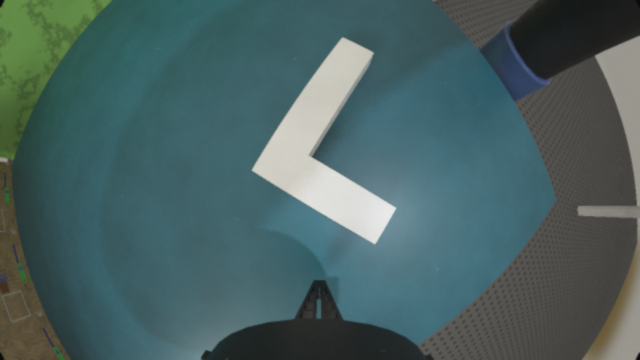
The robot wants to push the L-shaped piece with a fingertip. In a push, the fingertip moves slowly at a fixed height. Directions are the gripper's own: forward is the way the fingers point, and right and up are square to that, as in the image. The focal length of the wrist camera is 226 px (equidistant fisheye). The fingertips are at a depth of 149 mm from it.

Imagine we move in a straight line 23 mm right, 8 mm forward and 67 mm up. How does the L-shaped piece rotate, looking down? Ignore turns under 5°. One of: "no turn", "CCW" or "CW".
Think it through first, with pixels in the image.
The push goes from (319, 282) to (355, 189).
In the image, it goes mostly up.
The center of mass is at (325, 139).
The push's line passes right of the center of mass.
Pushing up, right of the center of mass, turns it counterclockwise.
Answer: CCW

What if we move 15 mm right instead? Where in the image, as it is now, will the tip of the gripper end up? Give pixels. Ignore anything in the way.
(340, 282)
